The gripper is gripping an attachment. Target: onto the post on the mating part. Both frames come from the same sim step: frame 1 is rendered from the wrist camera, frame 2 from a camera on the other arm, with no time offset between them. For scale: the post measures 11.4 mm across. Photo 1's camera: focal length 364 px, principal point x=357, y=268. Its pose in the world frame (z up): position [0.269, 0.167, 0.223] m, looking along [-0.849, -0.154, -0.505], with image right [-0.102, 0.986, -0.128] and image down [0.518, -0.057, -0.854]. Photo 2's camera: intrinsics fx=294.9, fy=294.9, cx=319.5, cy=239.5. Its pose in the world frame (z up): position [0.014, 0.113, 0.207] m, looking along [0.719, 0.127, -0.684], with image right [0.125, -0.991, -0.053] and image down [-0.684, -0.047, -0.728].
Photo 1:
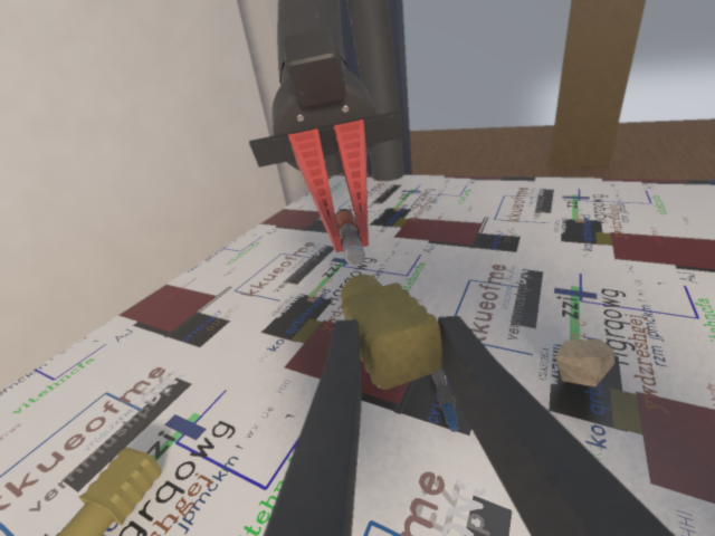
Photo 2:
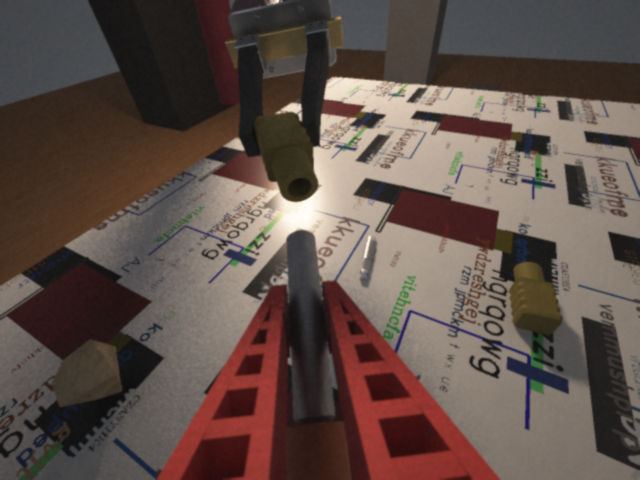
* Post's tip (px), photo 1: x=355, y=256
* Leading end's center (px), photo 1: x=361, y=293
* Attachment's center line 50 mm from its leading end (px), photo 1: x=404, y=350
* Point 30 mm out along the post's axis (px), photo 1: x=360, y=274
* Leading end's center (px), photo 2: x=299, y=187
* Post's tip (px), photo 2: x=300, y=235
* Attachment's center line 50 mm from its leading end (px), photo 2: x=278, y=132
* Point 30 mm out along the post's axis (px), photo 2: x=296, y=183
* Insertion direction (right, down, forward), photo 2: [0.10, 0.81, -0.58]
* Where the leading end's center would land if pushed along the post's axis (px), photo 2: x=304, y=246
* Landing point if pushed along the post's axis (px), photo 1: x=355, y=270
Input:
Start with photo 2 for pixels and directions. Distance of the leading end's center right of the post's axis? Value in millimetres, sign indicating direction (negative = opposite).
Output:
1.3
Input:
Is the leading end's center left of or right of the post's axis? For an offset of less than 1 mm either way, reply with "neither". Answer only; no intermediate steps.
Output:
Right
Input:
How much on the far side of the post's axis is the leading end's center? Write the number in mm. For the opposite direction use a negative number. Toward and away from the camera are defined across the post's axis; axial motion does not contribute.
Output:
7.8
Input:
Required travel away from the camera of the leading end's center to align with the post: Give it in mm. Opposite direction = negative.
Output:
-7.8
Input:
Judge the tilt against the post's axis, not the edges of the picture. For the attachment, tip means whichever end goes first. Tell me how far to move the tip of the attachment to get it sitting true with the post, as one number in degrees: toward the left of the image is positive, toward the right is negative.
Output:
11°
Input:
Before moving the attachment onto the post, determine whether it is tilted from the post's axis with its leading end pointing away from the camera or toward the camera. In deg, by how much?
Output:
Toward, 3°
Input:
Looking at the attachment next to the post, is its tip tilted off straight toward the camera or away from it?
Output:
Its tip is tilted off toward the camera.
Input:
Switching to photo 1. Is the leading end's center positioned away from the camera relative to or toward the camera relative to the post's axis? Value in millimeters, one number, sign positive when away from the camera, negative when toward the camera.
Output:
7.7
